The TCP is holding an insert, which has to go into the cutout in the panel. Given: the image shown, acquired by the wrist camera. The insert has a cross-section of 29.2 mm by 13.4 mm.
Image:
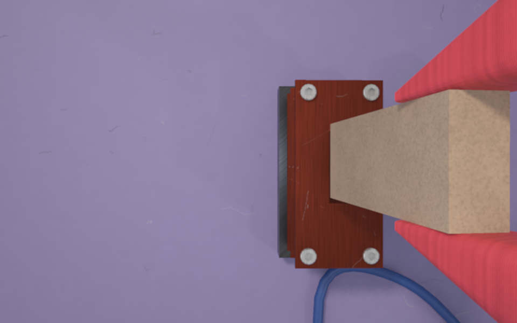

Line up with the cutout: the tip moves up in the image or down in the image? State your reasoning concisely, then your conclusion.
Tip at [346, 160], cutout at [346, 167]
Gap along the axis ≈ 13.2 mm
Pushed straight in, it lands at [339, 160]
Its miss has a component of 6.5 px up in the image
Scale that way ≈ 2.33 px/mm
Offset = 6.5 / 2.33 = 2.8 mm
Answer: down

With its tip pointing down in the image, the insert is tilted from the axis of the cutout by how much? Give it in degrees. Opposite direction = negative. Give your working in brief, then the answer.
Tip at [346, 160]
50 mm back along its center line: [404, 161]
If it were straight, that would be at [387, 160]
The difference has a component of 0.6 px down in the image
At about 3.54 px/mm, that's 0.6 / 3.54 = 0.2 mm
Its tail end leans asin(0.2 / 50) = 0° that way
Answer: 0

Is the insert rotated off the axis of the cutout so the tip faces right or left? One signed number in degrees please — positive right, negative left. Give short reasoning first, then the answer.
Tip at [346, 160]
50 mm back along its center line: [404, 161]
If it were straight, that would be at [387, 160]
The difference has a component of 16.7 px right
At about 3.51 px/mm, that's 16.7 / 3.51 = 4.8 mm
Its tail end leans asin(4.8 / 50) = 6° that way, so its tip points left
Answer: -6
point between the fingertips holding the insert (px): [415, 161]
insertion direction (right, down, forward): [-0.03, 0.00, 1.00]
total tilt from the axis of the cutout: 5 degrees
